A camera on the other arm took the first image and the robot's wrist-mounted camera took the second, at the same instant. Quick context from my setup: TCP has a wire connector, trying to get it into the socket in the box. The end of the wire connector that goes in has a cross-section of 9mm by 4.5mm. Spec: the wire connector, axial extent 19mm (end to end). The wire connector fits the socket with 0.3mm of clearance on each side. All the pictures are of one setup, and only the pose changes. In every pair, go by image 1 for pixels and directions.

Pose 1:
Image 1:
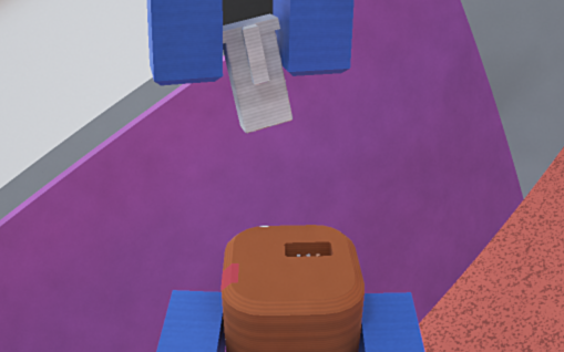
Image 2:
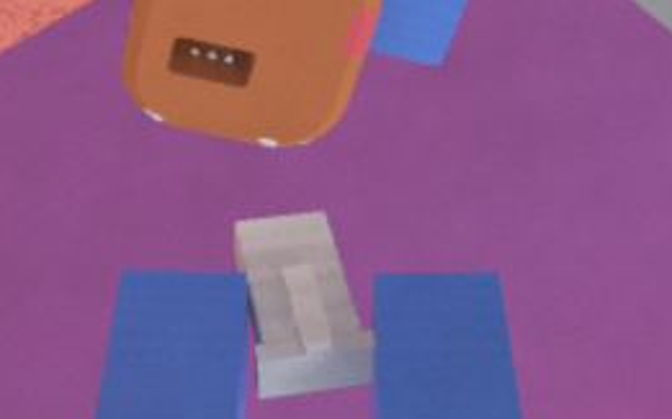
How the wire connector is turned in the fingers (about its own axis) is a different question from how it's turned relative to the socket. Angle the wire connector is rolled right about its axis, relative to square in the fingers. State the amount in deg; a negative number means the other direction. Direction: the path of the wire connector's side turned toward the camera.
0
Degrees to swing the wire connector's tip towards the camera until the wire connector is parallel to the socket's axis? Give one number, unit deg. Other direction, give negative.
1

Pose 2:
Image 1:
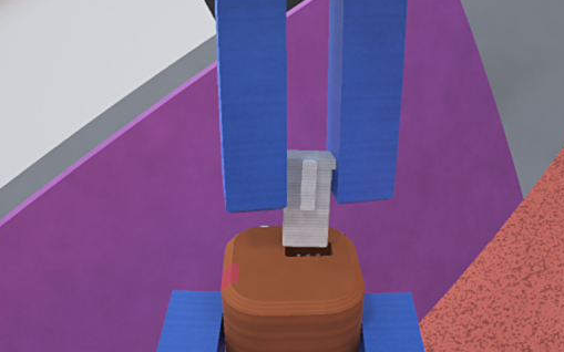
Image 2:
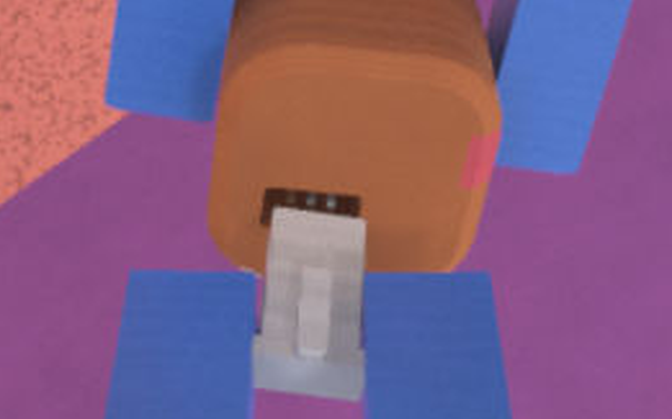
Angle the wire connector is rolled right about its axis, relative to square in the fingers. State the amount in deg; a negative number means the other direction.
-8
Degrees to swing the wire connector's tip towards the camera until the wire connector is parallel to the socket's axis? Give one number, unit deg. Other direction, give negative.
-6
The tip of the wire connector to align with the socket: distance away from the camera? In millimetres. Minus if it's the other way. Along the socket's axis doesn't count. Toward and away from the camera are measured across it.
-1.1

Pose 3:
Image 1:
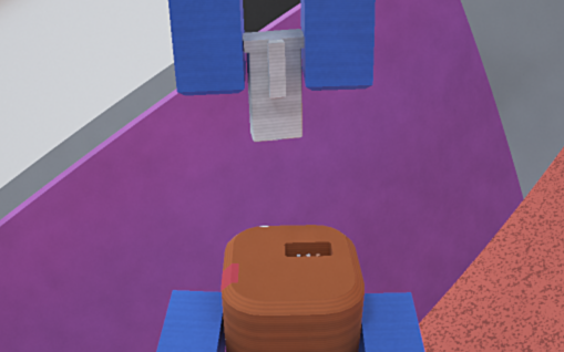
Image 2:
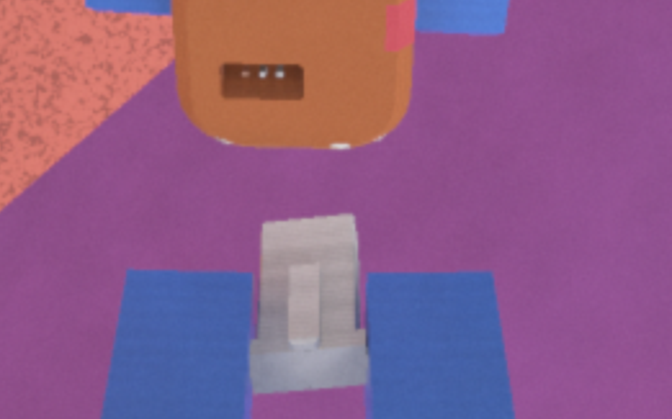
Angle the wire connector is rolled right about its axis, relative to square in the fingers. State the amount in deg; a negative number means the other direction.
8
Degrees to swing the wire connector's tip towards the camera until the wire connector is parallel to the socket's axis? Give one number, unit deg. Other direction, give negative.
4
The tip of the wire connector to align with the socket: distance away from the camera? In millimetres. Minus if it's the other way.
0.6

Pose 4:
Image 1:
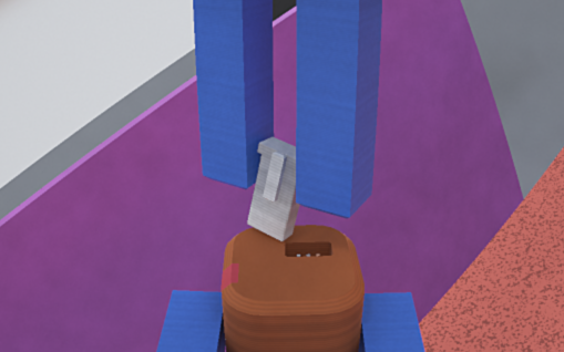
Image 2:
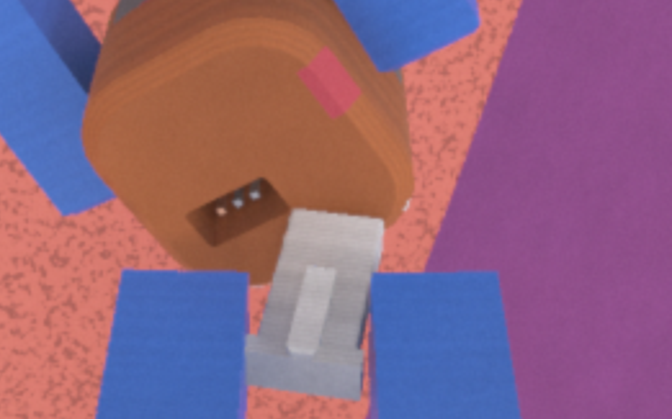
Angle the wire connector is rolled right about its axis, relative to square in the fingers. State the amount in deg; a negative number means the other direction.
1
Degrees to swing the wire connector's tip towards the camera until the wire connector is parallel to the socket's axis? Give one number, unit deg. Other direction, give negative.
0
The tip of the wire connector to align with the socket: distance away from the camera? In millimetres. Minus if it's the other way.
-5.8

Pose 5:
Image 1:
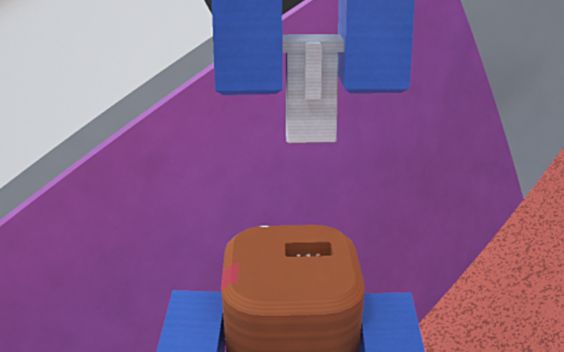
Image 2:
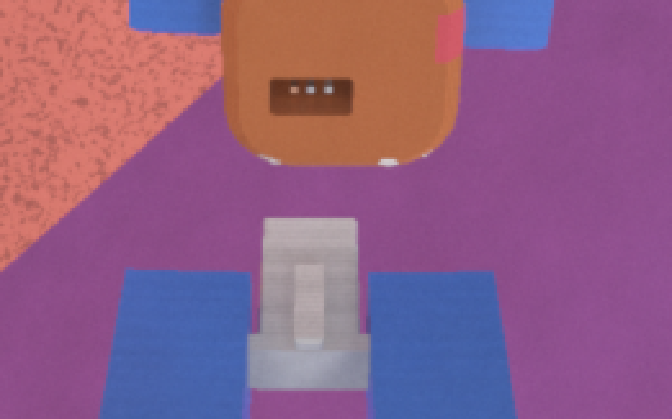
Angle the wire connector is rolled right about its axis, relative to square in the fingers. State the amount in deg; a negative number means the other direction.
0
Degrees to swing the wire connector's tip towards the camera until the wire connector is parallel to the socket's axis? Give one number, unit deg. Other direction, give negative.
0
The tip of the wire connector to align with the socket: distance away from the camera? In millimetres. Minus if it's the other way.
0.0
